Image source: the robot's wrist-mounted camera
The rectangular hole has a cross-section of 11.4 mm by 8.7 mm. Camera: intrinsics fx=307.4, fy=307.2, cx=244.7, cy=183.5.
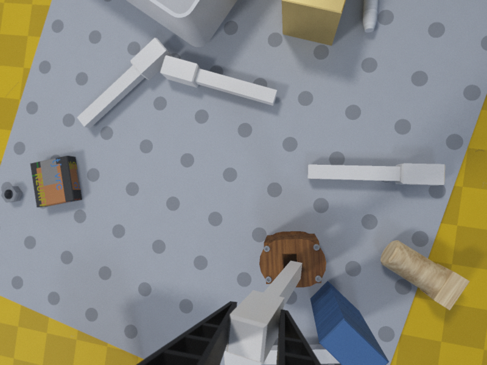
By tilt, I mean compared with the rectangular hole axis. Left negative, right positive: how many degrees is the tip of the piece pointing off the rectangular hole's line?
13°
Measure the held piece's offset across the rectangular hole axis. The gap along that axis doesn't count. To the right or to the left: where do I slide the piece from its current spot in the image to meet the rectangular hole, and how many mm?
To the left, 3.2 mm
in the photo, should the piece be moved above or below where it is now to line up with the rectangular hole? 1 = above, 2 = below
1
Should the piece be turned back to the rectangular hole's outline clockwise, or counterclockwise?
counterclockwise
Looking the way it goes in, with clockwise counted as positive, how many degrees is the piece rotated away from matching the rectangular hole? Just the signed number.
+9
